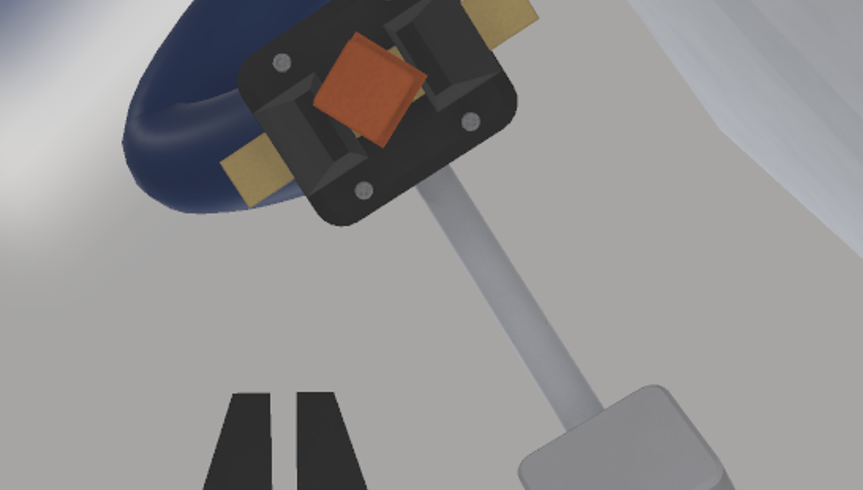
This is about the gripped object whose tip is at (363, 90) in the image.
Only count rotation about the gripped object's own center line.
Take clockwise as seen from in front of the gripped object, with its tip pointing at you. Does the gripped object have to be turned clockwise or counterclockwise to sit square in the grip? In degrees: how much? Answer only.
clockwise, 26°
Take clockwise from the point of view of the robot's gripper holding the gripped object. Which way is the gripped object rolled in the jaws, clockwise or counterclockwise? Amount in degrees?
clockwise, 26°
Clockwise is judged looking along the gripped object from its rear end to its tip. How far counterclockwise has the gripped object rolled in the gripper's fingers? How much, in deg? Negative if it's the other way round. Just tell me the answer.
-26
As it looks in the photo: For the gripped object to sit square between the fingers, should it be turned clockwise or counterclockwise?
clockwise
